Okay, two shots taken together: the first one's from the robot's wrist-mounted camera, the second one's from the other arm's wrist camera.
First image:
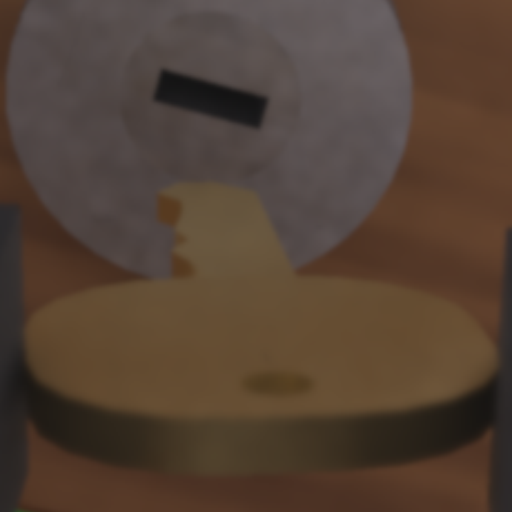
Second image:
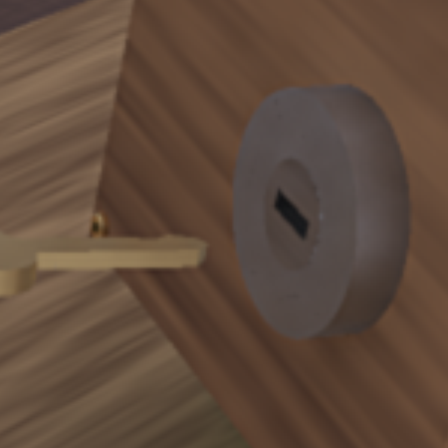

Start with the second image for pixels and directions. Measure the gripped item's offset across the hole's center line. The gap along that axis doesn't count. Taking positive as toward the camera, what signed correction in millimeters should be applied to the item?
+2 mm
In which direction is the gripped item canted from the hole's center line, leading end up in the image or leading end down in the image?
Down
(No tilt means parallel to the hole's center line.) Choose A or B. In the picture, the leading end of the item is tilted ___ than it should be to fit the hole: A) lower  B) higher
A
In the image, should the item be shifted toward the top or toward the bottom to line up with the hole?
Toward the top
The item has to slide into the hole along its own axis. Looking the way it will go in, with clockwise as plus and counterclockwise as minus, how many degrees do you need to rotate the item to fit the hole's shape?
+15°
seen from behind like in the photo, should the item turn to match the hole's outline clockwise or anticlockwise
clockwise
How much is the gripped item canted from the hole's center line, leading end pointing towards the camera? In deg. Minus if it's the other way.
-7
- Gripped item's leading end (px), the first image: x=195, y=196
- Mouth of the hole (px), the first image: x=210, y=99
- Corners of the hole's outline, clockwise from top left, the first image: x=161, y=67, x=269, y=97, x=260, y=129, x=151, y=100
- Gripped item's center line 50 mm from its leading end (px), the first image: x=282, y=426
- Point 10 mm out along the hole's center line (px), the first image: x=210, y=138
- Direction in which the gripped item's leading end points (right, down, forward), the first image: [-0.20, -0.27, 0.94]
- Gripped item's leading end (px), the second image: x=200, y=249
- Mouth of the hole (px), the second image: x=291, y=214
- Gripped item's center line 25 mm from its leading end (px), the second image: x=27, y=252
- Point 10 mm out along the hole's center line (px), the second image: x=220, y=220
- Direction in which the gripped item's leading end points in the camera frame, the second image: [0.91, -0.07, 0.40]
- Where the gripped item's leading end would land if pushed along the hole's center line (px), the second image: x=284, y=241
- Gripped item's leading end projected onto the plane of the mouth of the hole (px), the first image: x=197, y=145
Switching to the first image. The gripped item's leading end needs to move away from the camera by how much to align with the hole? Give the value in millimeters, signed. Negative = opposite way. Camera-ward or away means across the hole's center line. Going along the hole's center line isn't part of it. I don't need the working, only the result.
-4
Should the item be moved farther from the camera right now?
No
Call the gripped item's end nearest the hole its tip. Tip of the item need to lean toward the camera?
Yes
